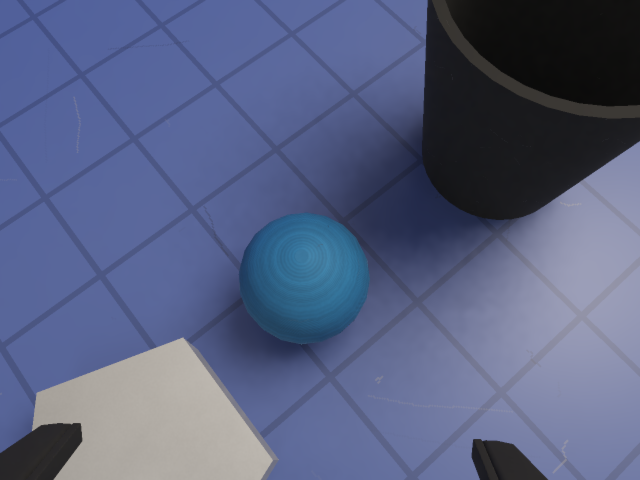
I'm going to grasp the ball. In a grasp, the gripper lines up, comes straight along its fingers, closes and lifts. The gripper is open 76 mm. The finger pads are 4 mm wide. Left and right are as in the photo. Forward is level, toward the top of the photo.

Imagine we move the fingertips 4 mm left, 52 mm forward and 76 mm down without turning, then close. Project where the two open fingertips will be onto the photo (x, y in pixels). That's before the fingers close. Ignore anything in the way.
(181, 285) and (394, 292)

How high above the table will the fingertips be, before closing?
18 mm

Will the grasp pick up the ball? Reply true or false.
true

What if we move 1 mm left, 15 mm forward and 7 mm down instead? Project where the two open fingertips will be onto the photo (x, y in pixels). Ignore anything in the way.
(101, 361) and (451, 374)

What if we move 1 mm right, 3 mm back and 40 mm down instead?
(146, 451) and (438, 463)
